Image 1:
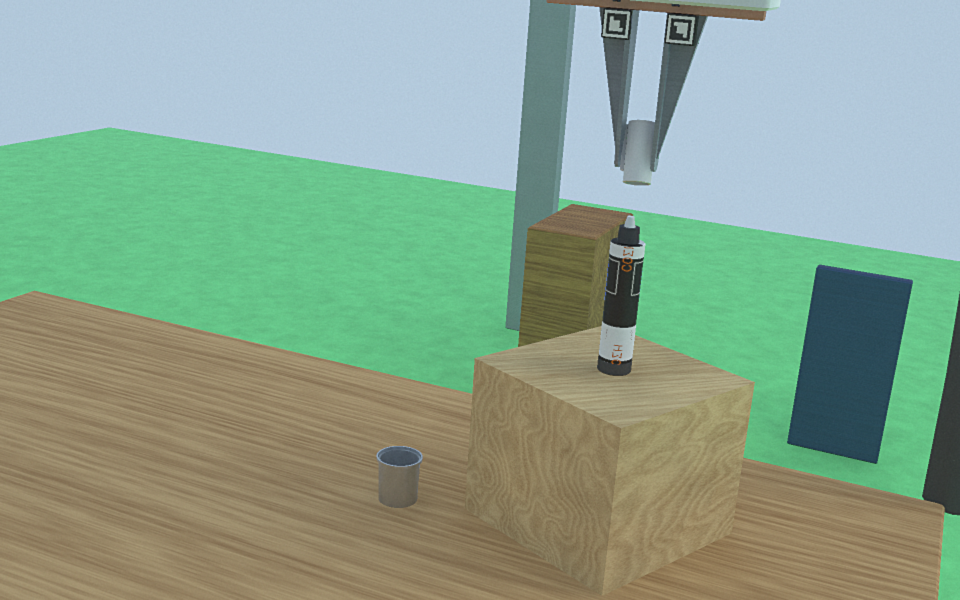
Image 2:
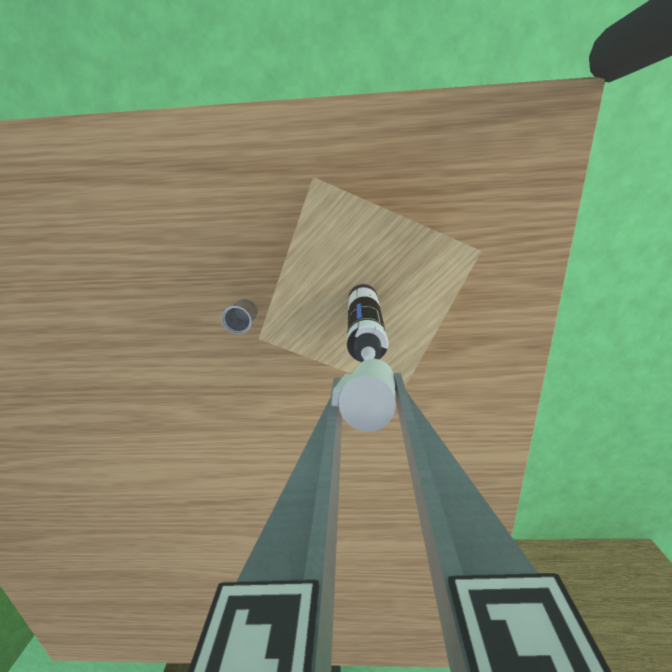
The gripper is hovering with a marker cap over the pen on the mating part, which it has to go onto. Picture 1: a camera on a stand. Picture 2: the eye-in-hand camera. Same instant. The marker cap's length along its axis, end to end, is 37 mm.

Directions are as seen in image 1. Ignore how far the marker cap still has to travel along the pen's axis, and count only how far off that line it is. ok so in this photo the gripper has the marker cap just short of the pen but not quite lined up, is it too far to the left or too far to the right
too far to the right
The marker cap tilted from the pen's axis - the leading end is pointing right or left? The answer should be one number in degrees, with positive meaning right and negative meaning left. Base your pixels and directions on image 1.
1
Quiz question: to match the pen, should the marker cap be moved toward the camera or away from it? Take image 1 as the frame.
Toward it
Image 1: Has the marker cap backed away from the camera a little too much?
Yes
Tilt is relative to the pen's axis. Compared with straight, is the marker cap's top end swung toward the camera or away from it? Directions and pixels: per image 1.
The top end is swung away from the camera.
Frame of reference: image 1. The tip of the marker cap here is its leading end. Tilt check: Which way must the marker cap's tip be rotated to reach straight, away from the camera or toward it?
The tip must be rotated 20° away from the camera.
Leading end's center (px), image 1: (636, 183)
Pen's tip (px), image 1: (630, 216)
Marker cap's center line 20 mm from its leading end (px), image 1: (639, 150)
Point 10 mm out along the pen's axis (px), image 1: (632, 200)
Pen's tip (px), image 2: (368, 359)
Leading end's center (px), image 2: (373, 379)
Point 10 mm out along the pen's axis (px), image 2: (369, 369)
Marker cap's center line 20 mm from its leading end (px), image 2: (370, 390)
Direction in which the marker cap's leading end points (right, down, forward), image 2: [0.15, -0.06, 0.99]
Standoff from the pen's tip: 20.7 mm
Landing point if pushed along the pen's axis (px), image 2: (371, 356)
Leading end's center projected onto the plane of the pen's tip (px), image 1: (633, 216)
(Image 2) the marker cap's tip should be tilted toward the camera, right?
yes
